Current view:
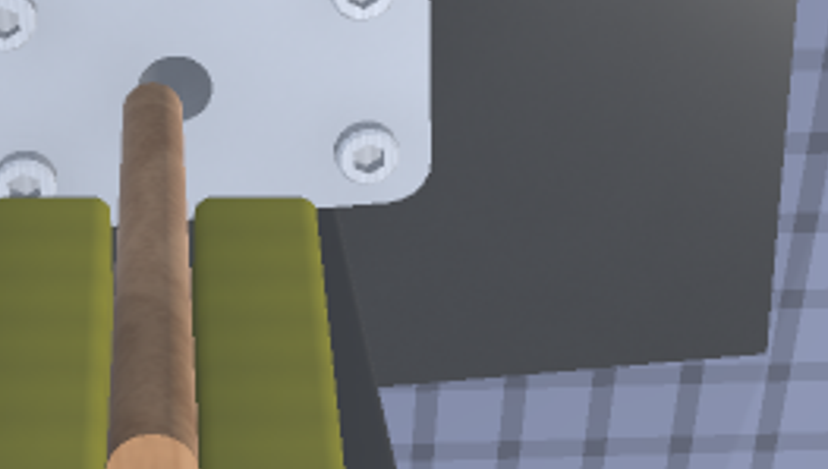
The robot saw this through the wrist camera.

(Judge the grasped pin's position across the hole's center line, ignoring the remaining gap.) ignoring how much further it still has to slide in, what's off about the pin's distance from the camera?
it's too far
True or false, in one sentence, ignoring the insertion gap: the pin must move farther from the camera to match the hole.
False, it must not move farther from the camera.
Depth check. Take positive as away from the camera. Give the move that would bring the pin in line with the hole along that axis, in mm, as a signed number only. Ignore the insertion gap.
-1.5
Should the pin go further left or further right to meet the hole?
right
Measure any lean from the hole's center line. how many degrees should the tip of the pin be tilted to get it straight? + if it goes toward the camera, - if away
+5.4°
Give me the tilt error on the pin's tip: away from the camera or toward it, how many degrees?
Away from the camera, 5.4°
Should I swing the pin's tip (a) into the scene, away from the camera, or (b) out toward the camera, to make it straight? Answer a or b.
b
